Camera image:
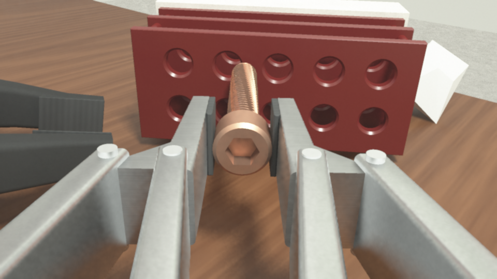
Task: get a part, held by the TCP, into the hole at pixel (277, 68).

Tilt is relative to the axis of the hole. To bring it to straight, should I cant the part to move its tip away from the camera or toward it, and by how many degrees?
Tip toward the camera, 3°
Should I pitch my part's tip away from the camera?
No.
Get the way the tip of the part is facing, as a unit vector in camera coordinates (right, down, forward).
[0.00, -0.44, 0.90]
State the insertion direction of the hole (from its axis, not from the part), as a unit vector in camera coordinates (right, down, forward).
[0.10, -0.47, 0.88]
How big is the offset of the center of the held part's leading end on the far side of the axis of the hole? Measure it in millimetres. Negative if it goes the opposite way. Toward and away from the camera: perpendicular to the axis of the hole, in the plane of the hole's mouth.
4.4
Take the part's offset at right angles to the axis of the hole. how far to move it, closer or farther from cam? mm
closer, 4.4 mm
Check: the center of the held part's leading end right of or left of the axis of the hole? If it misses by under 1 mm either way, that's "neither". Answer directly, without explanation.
Left
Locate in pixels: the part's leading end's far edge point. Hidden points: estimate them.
(241, 85)
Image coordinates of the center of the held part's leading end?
(244, 74)
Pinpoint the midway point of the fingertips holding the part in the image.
(242, 127)
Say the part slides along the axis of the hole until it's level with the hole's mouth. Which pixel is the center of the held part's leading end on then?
(245, 70)
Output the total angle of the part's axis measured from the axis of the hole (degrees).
6
